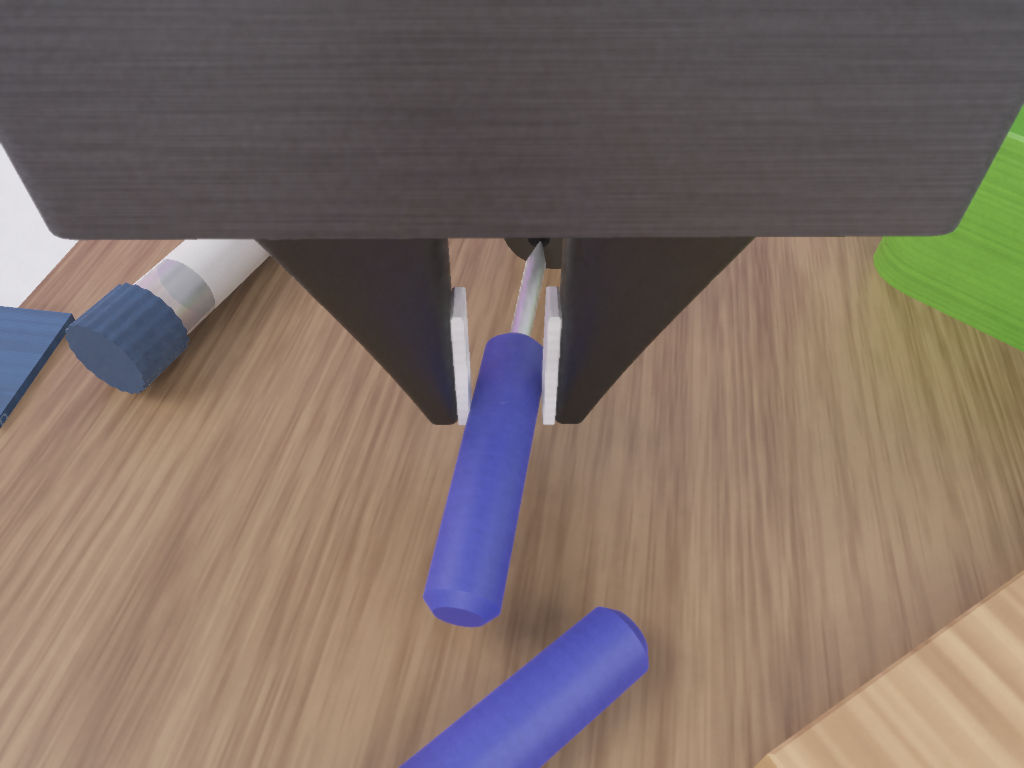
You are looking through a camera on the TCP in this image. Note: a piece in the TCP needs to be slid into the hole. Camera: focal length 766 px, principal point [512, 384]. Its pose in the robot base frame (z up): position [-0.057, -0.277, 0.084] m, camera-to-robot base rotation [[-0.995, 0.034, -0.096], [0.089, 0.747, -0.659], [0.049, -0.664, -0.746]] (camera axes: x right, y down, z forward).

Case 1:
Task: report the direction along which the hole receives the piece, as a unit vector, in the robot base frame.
[-0.27, -0.96, 0.00]
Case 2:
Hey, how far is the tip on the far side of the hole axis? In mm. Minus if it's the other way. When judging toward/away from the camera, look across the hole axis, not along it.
-0.5
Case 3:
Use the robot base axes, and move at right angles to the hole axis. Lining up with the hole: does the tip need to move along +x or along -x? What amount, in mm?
+x, 0.6 mm
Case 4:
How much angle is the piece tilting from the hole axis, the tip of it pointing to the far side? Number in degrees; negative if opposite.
-6
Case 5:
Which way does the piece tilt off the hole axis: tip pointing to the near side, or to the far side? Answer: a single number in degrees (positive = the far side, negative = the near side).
-6
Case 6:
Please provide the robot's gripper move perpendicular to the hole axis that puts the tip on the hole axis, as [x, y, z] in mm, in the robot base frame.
[0.6, -0.2, -0.4]
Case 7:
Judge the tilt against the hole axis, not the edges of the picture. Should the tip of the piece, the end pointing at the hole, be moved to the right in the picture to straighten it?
Yes
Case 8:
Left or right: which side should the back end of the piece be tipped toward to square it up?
Left
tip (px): [540, 242]
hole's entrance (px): [538, 238]
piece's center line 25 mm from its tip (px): [521, 330]
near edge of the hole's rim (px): [540, 229]
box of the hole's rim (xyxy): [527, 229, 549, 247]
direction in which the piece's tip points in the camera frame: [0.17, -0.80, 0.57]
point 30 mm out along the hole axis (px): [514, 332]
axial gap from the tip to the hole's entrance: 1.8 mm
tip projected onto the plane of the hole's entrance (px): [541, 237]
